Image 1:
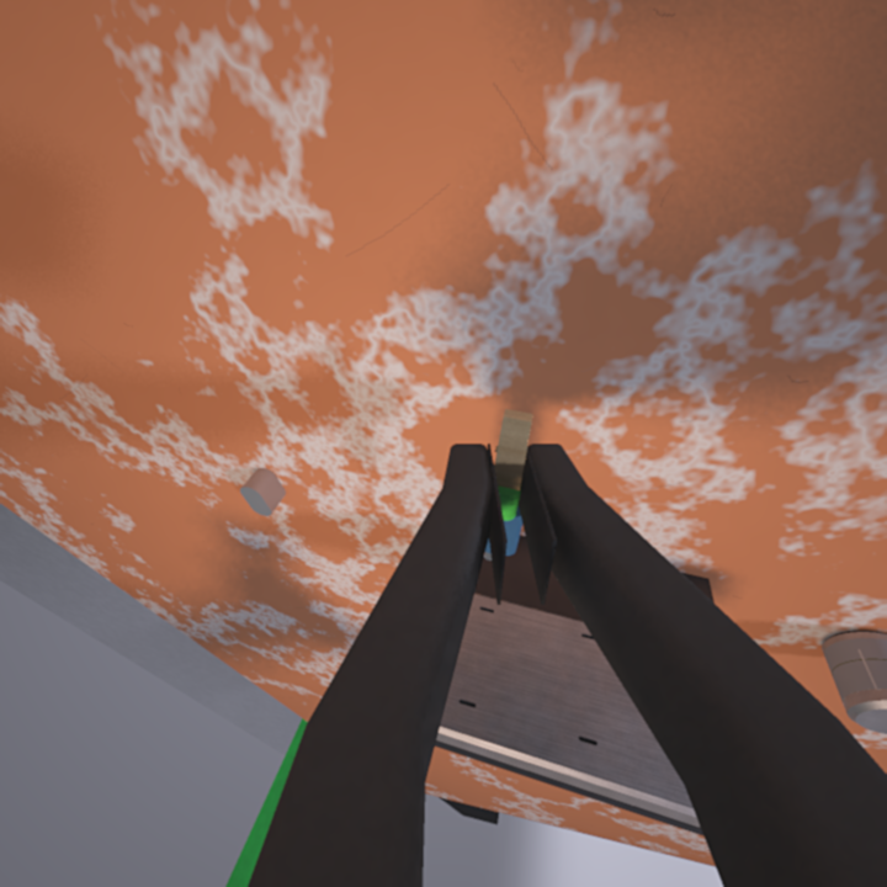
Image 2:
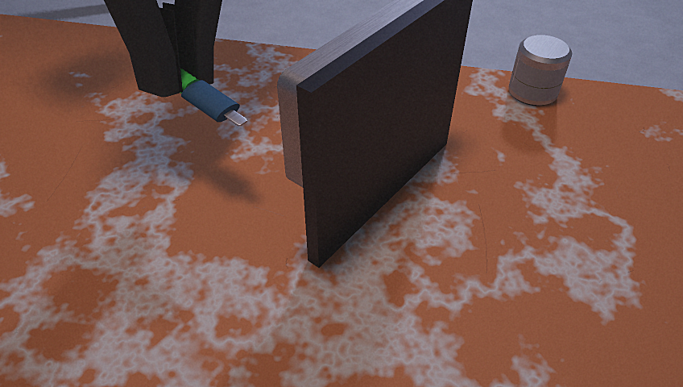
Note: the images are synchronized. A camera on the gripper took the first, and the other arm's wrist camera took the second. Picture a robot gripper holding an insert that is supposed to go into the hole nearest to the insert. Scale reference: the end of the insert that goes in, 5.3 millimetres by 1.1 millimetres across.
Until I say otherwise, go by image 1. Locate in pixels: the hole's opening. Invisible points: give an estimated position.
(486, 609)
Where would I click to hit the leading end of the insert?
(492, 559)
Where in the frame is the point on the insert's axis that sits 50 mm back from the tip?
(509, 462)
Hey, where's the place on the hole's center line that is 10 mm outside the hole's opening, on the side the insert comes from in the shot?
(489, 596)
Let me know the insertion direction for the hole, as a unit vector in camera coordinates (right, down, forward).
[-0.02, 0.75, 0.67]
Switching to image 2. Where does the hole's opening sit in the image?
(304, 154)
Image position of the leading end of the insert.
(243, 123)
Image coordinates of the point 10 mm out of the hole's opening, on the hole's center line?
(285, 143)
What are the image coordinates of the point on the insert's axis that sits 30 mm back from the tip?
(194, 90)
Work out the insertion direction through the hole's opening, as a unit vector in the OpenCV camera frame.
[0.78, 0.45, -0.44]
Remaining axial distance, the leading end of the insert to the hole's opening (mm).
32.4 mm
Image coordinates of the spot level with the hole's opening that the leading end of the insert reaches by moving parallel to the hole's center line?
(302, 156)
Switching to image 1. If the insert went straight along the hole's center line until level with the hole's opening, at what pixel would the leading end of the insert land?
(483, 607)
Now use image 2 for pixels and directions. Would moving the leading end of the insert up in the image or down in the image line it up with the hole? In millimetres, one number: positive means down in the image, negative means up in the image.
-1.2
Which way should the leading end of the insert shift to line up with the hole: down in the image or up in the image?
up
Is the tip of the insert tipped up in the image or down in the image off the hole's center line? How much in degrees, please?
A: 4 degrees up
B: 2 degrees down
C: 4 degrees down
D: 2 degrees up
C
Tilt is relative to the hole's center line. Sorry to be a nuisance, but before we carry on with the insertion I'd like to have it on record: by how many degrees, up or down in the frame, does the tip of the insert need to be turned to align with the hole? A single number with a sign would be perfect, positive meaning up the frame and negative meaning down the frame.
+4°
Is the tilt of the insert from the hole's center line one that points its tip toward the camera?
no
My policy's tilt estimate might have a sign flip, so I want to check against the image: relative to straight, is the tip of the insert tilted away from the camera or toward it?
The tip is tilted away from the camera.
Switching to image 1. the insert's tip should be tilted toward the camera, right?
yes
